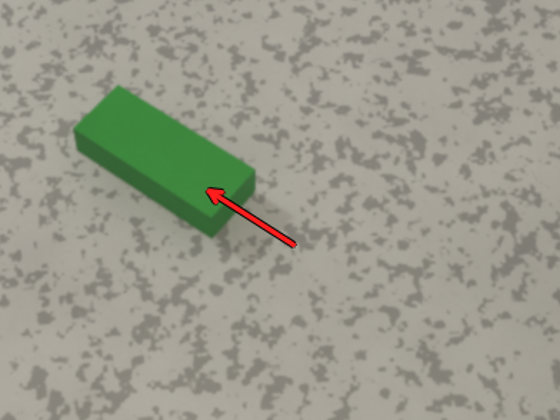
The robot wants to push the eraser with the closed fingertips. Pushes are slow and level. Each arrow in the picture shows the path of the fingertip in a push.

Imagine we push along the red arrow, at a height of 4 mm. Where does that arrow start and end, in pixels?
From [293, 244] to [209, 191]

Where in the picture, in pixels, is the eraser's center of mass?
[163, 159]

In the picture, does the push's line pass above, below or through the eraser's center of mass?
Through it

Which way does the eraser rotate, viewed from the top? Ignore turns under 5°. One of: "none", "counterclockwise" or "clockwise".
none
